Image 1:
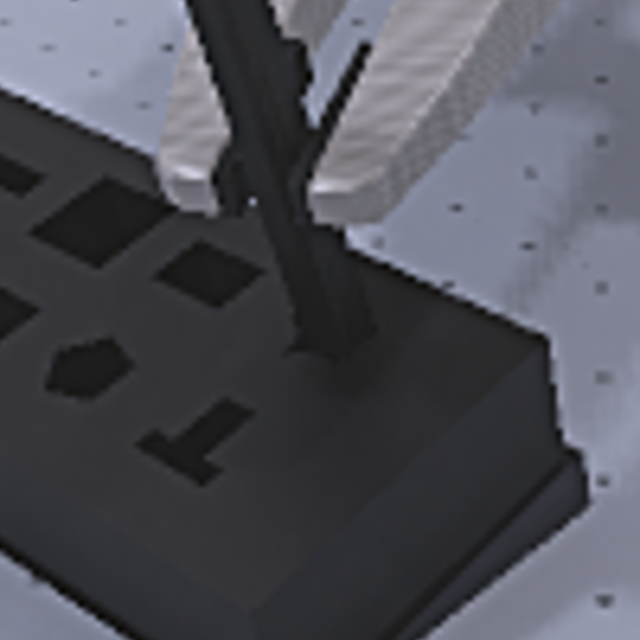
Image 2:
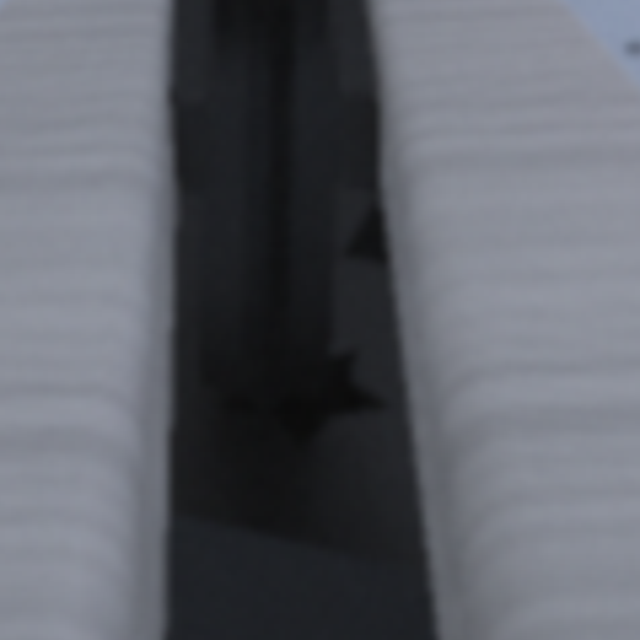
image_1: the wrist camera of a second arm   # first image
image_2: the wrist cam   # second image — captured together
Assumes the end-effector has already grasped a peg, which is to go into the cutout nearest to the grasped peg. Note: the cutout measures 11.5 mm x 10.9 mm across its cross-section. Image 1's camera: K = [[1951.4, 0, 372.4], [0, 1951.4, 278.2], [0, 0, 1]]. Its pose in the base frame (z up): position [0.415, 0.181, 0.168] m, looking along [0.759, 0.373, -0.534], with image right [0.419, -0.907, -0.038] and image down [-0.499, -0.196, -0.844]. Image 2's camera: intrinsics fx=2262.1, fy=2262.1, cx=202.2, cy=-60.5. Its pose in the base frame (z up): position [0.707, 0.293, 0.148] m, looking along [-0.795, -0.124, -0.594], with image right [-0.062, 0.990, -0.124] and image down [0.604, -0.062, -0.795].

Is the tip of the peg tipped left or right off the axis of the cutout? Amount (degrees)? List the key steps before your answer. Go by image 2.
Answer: Tip at [265, 375]
20 mm back along its center line: [270, 127]
If it were straight, that would be at [252, 135]
The difference has a component of 18.4 px right
At about 15.03 px/mm, that's 18.4 / 15.03 = 1.2 mm
Its rear end leans asin(1.2 / 20) = 3° that way, so its tip points left
Answer: Left, 3°
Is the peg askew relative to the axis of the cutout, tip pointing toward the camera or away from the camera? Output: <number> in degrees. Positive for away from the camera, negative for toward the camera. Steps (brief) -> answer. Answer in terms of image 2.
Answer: If it were straight, the peg would be seen about 52° from end-on
It's seen about 54° from end-on
Its rear end leans 54 - 52 = 2° away from the camera, so its tip points toward the camera
Answer: -2
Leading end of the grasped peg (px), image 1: [341, 337]
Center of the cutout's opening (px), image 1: [326, 332]
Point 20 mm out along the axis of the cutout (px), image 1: [297, 211]
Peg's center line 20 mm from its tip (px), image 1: [302, 219]
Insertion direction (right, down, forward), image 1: [0.16, 0.76, 0.63]
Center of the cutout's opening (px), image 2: [303, 389]
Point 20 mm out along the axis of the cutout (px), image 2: [292, 148]
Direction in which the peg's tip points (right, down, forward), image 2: [0.00, 0.91, 0.42]
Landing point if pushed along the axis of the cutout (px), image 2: [265, 381]
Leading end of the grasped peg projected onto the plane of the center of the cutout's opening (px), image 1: [342, 340]
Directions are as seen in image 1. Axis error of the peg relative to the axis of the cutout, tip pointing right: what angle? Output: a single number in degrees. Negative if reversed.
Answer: +4
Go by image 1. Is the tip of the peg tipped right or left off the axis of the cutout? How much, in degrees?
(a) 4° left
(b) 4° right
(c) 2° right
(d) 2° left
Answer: b
